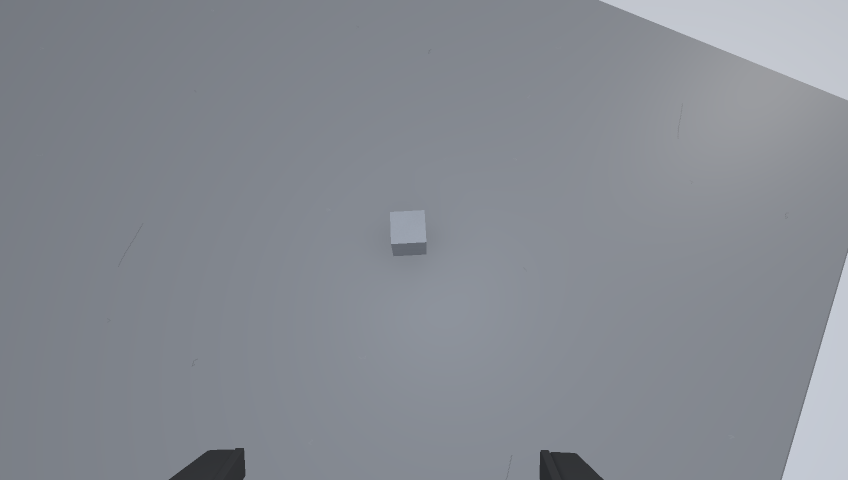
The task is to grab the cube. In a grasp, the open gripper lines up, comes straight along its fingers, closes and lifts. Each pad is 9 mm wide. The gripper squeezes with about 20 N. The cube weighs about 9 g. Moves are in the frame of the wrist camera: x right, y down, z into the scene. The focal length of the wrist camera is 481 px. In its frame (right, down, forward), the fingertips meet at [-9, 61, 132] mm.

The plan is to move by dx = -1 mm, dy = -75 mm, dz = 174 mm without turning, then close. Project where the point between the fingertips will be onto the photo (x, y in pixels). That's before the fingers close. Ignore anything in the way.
[407, 218]

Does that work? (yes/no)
yes

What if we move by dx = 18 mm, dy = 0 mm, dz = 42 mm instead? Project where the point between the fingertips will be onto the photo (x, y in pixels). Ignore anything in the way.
[448, 408]

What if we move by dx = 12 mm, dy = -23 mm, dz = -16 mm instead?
[436, 400]

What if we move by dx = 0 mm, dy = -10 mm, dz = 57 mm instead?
[401, 370]

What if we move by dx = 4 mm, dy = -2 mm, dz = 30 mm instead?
[411, 414]

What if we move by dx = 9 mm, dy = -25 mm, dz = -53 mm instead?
[425, 462]

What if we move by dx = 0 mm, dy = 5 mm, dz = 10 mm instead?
[394, 465]

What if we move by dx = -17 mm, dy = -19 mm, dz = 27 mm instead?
[345, 368]

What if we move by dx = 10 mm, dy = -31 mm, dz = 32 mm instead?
[428, 328]
